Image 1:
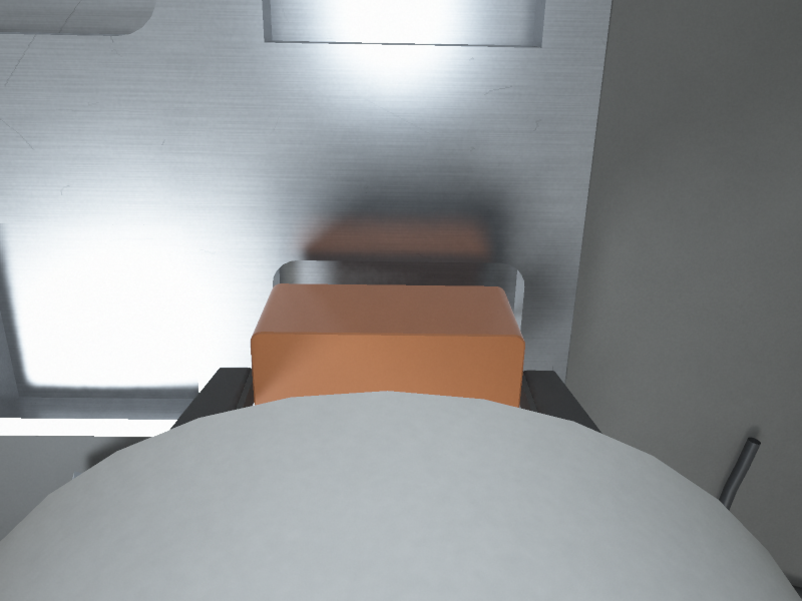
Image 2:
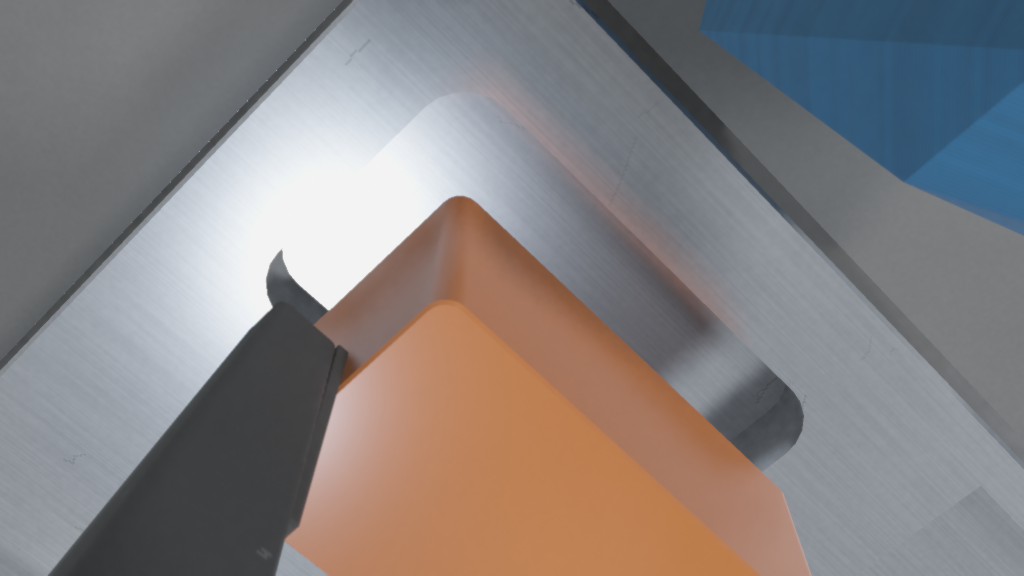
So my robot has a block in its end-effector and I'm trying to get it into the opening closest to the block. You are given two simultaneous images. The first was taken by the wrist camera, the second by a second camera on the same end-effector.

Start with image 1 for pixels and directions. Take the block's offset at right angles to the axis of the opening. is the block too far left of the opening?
yes

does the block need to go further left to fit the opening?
no

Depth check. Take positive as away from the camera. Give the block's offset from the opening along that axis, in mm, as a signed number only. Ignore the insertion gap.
-2

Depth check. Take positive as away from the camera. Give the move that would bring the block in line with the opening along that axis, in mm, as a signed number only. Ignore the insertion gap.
+2
